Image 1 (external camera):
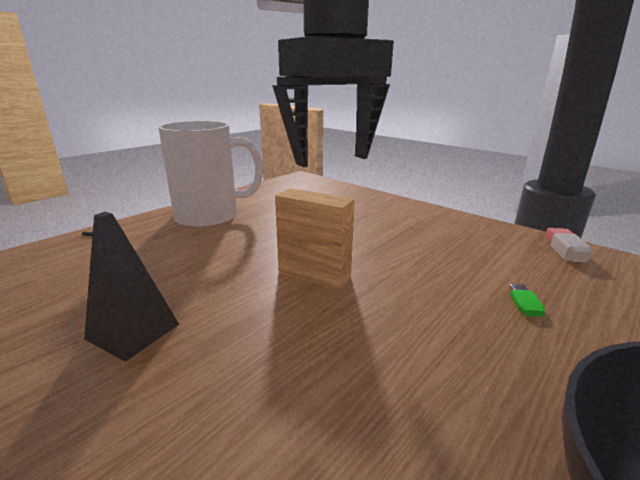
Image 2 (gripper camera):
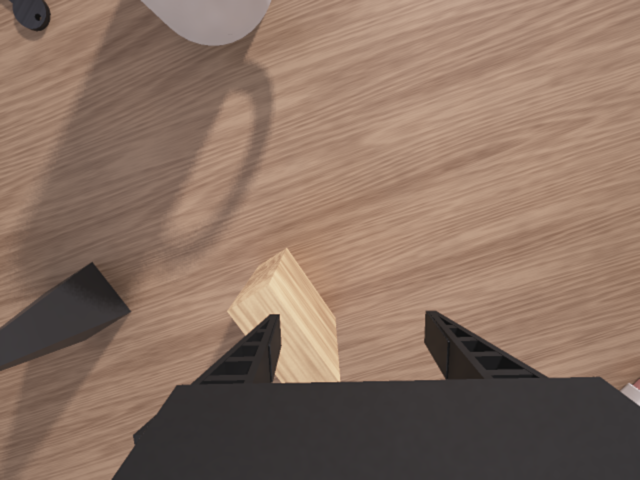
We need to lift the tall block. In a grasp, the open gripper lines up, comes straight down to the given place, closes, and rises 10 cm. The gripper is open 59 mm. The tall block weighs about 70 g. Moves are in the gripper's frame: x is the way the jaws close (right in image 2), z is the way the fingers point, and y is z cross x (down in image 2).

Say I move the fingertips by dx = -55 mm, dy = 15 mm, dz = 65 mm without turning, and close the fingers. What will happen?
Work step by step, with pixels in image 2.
Open fingertips: (207, 303) and (301, 301)
Their height above the table: 33 mm
Way in: a finger hits the tall block at (296, 347).
Answer: A finger hits the tall block on the way in.

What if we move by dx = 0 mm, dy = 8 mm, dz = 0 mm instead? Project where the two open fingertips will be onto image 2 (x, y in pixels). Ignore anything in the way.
(281, 347) and (423, 344)

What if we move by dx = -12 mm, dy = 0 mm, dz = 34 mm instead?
(267, 298) and (381, 295)
